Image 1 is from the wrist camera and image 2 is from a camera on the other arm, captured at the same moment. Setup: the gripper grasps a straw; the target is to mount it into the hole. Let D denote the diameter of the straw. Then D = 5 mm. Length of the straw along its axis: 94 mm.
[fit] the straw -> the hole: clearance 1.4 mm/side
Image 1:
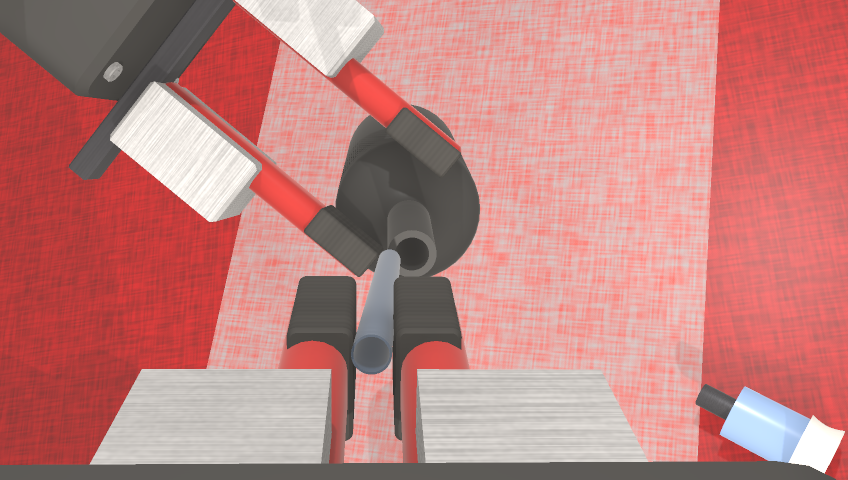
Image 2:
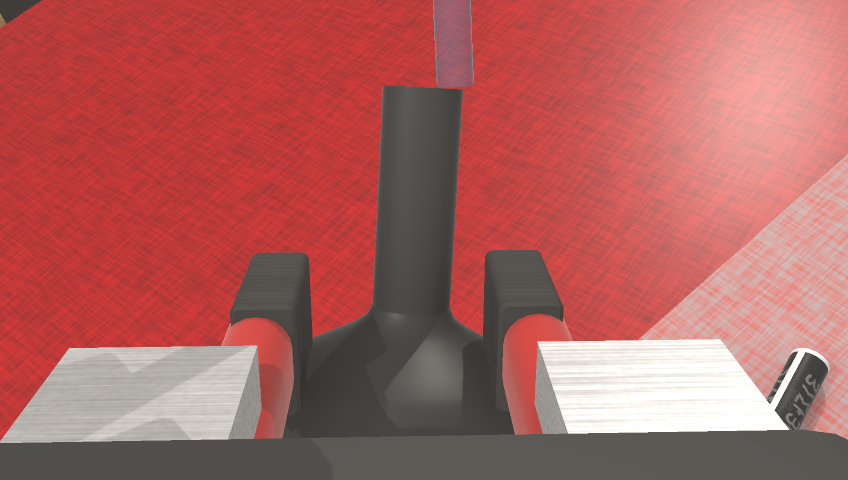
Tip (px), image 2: [455, 84]
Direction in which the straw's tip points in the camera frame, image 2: [0.05, 0.96, 0.29]
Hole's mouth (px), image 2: [423, 87]
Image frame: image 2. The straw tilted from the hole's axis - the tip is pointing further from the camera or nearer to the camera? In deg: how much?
7.4 degrees further
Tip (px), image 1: [389, 260]
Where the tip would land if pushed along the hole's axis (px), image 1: [389, 259]
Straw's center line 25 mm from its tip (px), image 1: [386, 275]
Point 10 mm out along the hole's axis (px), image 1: [413, 266]
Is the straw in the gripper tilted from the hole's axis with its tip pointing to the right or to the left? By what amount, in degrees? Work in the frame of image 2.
6.0 degrees right
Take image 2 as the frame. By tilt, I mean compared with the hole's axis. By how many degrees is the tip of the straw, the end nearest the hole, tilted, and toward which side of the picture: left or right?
6.0° to the right
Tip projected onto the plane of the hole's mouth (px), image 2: [455, 89]
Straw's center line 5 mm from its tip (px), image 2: [453, 47]
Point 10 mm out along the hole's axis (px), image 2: [427, 13]
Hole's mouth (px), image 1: [412, 254]
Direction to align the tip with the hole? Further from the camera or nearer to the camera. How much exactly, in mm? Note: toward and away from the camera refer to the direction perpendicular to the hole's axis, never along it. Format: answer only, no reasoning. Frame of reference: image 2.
2.9 mm further
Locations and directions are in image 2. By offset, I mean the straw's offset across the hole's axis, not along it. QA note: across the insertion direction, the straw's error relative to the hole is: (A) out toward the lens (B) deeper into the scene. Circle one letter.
A
